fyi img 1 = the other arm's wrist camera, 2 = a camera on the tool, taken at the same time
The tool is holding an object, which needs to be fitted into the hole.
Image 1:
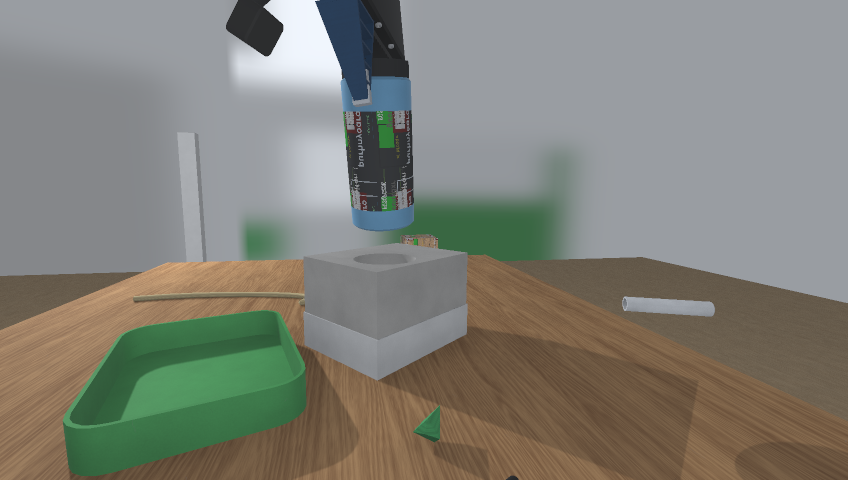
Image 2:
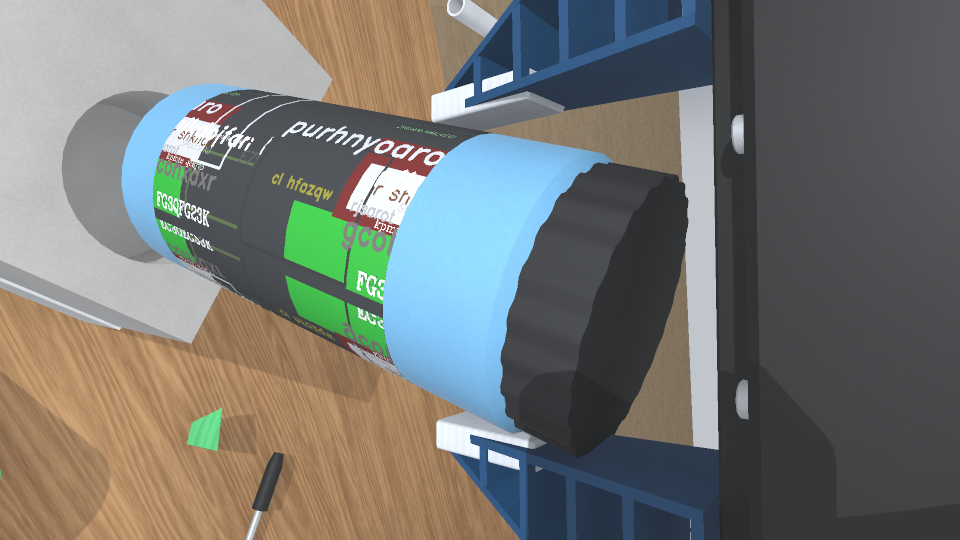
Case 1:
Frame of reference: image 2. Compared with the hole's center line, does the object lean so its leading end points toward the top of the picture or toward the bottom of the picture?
up

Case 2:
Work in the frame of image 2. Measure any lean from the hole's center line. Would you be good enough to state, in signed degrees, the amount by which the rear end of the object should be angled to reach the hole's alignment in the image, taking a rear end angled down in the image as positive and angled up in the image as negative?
-13°

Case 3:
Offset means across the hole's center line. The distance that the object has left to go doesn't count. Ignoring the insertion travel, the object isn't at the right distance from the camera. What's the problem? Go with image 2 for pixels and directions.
It's too close to the camera.

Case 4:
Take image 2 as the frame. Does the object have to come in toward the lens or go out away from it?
out

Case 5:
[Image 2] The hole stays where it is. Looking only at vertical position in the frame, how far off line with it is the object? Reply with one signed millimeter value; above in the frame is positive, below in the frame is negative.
-1.0 mm

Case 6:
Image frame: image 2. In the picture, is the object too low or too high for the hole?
It's too low in the picture.
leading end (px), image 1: (383, 222)
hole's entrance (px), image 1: (384, 258)
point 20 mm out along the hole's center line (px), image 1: (384, 236)
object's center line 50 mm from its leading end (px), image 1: (380, 165)
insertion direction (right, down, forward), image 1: [-0.01, 0.99, 0.13]
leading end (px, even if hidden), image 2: (218, 179)
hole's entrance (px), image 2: (162, 179)
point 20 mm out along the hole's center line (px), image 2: (195, 177)
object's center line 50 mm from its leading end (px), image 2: (332, 217)
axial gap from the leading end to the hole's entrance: 33.4 mm
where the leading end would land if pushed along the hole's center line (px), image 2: (160, 182)
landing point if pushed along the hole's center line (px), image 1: (383, 258)
